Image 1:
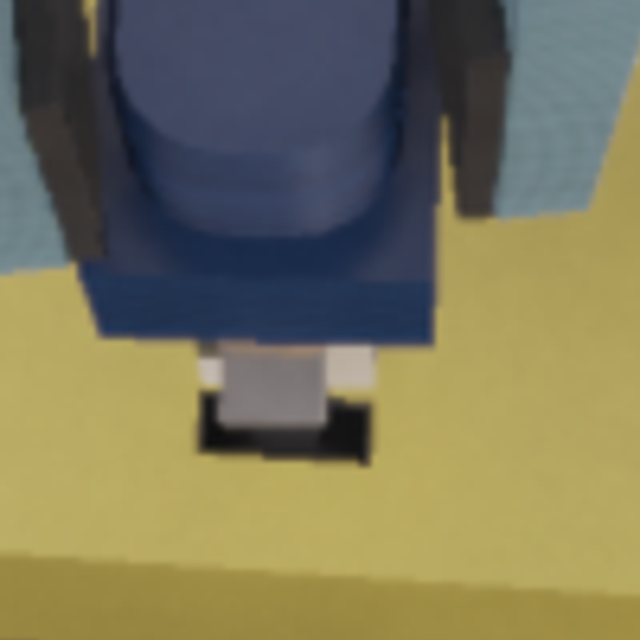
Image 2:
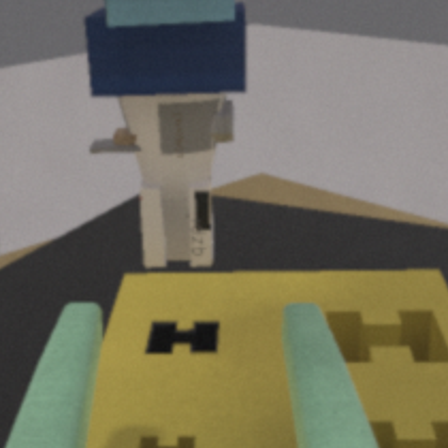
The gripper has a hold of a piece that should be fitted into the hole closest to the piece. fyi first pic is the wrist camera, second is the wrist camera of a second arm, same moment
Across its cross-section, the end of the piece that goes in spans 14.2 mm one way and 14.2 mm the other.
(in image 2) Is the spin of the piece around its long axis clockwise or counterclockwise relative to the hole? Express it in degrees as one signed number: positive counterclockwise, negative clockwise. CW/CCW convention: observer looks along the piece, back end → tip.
2
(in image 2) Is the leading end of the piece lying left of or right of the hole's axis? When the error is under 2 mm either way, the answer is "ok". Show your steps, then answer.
Tip at (179, 255), hole at (183, 336)
Gap along the axis ≈ 19.9 mm
Pushed straight in, it lands at (183, 336)
Its miss has a component of 0.5 px right
Scale that way ≈ 4.37 px/mm
Offset = 0.5 / 4.37 = 0.1 mm
Answer: ok
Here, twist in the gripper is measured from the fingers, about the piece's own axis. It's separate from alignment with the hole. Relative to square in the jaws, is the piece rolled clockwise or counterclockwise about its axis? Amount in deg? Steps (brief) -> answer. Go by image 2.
Across its tip, its midline runs from (149, 256) to (210, 255)
Square in the fingers, that would run from (149, 258) to (210, 253)
So it's rolled about 8° clockwise
Answer: clockwise, 8°
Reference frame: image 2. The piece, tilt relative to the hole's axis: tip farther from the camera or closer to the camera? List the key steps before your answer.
If it were straight, the piece would be seen about 68° from end-on
It's seen about 71° from end-on
Its back end leans 71 - 68 = 3° farther from the camera, so its tip points closer to the camera
Answer: closer
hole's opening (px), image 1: (288, 375)
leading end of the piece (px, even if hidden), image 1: (292, 306)
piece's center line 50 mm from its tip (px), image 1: (266, 68)
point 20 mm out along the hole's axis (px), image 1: (292, 306)
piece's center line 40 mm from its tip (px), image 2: (171, 64)
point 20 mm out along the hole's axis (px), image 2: (179, 255)
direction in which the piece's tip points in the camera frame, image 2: [0.04, 0.91, 0.42]
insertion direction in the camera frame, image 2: [0.04, 0.88, 0.47]
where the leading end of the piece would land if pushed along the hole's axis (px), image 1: (288, 373)
